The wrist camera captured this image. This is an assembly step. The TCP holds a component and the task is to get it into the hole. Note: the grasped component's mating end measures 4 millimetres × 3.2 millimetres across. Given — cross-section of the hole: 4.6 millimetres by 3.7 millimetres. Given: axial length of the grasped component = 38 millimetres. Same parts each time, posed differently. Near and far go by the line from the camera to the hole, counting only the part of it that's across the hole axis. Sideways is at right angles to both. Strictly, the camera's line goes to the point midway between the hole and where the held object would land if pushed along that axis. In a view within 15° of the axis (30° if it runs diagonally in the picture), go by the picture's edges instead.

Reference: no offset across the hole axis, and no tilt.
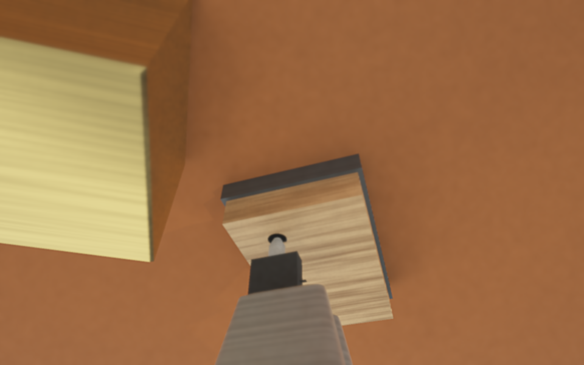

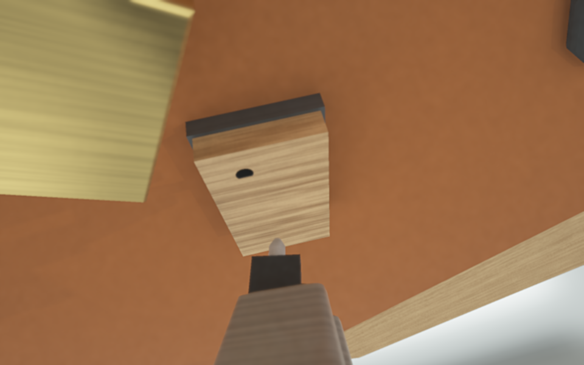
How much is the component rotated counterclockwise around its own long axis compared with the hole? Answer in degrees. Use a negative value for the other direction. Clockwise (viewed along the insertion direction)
-2
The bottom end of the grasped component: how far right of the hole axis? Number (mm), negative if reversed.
5.2
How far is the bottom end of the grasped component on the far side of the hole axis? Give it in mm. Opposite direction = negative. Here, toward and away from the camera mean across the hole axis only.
4.8
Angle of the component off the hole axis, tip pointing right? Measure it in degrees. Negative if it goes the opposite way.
11
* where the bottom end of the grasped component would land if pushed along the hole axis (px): (265, 180)

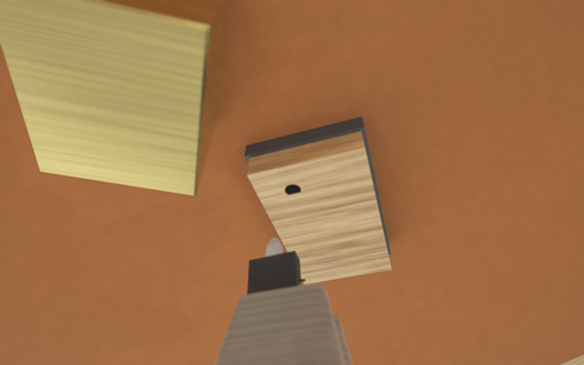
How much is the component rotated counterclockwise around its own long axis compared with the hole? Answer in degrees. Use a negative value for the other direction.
0
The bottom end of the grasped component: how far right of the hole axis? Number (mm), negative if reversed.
-4.7
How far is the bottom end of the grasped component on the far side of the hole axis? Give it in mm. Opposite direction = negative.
-2.7
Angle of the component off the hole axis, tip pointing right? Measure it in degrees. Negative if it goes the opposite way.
-2
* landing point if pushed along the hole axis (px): (276, 183)

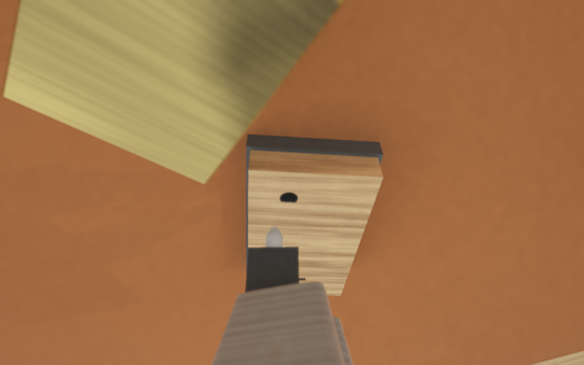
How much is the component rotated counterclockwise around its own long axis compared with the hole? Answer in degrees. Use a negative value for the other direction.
6
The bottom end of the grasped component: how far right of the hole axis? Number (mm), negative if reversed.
-3.5
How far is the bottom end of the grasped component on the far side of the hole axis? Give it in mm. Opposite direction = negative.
-1.0
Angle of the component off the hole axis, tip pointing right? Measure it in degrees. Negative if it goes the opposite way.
0
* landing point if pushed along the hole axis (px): (275, 195)

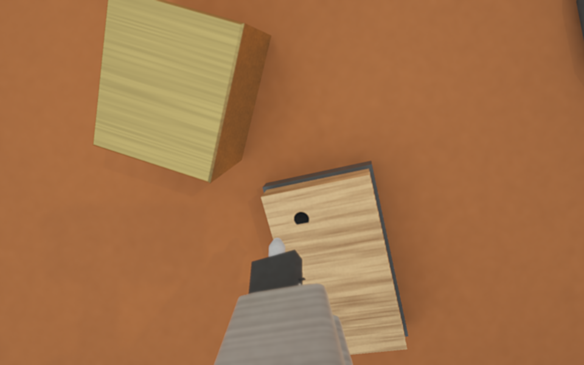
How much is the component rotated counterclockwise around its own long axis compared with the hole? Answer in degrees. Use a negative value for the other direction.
8
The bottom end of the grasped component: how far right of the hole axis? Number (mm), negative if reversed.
-3.8
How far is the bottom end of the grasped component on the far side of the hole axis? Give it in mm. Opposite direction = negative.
-1.8
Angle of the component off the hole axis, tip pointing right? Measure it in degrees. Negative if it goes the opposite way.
-18
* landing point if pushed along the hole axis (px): (292, 209)

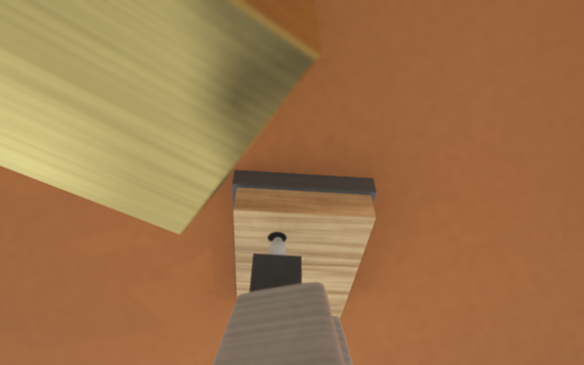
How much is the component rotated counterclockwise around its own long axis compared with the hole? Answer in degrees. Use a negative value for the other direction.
0
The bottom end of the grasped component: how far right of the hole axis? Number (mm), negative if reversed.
0.2
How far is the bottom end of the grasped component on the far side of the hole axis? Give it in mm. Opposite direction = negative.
-0.1
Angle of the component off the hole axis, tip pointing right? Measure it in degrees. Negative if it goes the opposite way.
0
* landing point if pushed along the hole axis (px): (278, 237)

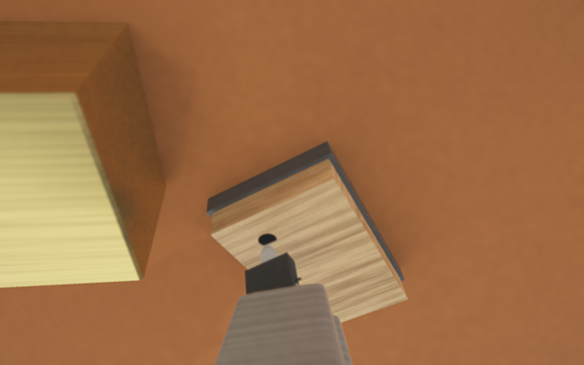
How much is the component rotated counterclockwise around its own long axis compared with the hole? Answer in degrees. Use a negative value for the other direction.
-2
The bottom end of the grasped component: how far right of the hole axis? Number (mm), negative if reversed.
-0.1
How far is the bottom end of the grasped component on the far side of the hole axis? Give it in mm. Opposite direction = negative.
0.3
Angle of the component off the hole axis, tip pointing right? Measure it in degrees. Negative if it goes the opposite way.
-3
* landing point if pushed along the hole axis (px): (267, 240)

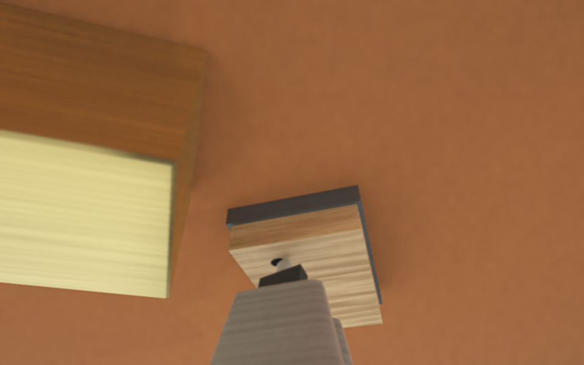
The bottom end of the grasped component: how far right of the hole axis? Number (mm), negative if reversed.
1.5
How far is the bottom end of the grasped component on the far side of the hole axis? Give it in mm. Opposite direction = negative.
-1.6
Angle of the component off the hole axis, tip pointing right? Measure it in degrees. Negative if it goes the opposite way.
4
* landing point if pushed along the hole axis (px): (285, 259)
